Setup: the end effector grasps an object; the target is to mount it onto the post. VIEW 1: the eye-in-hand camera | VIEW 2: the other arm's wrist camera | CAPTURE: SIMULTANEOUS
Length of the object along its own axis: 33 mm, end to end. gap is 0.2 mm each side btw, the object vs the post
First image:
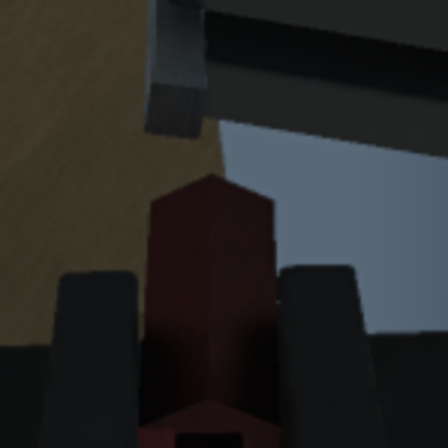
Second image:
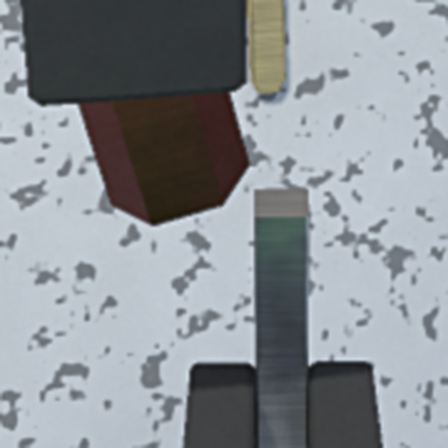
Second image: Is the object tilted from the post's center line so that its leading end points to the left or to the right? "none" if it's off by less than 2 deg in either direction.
Right
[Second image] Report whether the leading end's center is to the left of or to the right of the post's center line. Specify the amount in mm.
11.1 mm left
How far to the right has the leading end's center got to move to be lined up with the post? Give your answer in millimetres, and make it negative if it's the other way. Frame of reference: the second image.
11.1
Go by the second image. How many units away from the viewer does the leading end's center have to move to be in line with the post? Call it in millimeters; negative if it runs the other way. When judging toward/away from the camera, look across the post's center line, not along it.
5.4
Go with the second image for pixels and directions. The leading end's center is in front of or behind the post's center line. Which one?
In front
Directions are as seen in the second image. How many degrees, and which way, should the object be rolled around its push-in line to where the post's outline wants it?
9.2° clockwise.
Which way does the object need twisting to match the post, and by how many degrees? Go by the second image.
Clockwise, 9.2°
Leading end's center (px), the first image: (213, 226)
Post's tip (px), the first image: (175, 111)
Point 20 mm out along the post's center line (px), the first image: (175, 195)
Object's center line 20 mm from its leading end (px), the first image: (210, 356)
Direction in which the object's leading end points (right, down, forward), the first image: [-0.03, -0.56, 0.83]
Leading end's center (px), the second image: (181, 187)
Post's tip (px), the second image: (281, 202)
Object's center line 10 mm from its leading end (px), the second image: (157, 108)
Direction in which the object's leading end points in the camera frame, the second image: [0.22, 0.87, 0.43]
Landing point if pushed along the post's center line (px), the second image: (183, 229)
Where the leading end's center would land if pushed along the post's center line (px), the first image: (212, 203)
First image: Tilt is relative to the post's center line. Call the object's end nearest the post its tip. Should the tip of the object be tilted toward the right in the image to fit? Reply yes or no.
no
